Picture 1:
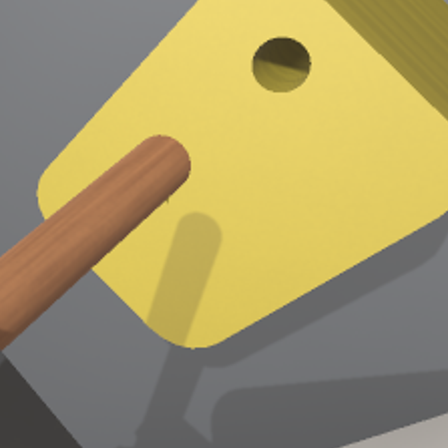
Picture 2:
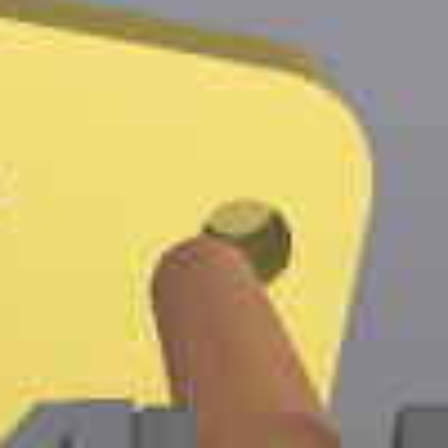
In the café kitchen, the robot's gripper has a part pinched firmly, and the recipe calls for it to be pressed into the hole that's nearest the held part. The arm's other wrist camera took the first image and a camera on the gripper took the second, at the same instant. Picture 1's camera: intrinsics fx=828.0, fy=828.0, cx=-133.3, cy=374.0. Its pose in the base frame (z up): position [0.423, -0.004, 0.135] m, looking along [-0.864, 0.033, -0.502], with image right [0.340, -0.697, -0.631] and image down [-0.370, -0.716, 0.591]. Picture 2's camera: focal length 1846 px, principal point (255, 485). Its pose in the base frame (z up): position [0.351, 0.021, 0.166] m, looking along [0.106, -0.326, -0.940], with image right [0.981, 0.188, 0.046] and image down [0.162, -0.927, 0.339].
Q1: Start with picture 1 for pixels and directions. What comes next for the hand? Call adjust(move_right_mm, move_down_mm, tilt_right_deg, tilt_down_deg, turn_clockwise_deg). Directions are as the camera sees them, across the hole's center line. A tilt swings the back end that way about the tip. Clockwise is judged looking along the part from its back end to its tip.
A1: adjust(3.5, -2.9, 2, 3, 0)
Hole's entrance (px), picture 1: (280, 65)
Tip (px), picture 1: (162, 163)
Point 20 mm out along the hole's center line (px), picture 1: (216, 133)
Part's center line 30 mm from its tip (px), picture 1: (23, 283)
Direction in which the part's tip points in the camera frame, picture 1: [0.65, -0.54, 0.53]
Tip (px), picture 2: (204, 289)
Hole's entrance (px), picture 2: (245, 245)
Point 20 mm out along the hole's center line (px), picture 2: (257, 308)
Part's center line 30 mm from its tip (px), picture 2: (244, 406)
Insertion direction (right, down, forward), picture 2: [-0.05, -0.34, 0.94]
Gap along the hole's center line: 25 mm
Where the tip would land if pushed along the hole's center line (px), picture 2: (198, 212)
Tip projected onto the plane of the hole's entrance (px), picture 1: (246, 76)
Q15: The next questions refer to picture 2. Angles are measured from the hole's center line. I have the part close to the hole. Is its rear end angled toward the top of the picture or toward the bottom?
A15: Top
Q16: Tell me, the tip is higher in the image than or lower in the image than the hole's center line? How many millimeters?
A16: Higher, 3 mm
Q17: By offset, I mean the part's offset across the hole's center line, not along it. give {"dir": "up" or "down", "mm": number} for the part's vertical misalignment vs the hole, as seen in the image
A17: {"dir": "up", "mm": 3}
